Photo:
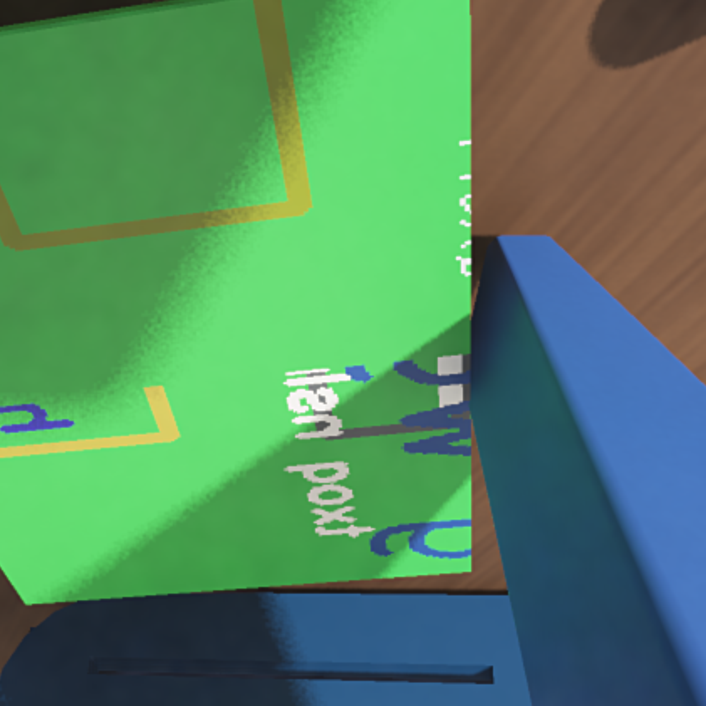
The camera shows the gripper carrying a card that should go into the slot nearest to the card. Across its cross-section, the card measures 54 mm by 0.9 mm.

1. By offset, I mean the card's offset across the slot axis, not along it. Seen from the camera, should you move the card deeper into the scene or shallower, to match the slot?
Shallower
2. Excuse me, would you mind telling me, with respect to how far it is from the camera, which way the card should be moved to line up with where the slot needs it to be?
Nearer the camera
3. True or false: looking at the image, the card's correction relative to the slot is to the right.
True
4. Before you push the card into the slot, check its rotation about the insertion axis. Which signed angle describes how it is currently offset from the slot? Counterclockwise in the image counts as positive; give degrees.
+5°
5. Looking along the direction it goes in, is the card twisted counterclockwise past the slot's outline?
Yes.
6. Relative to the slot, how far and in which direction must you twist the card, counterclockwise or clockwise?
Twist it 5° clockwise.
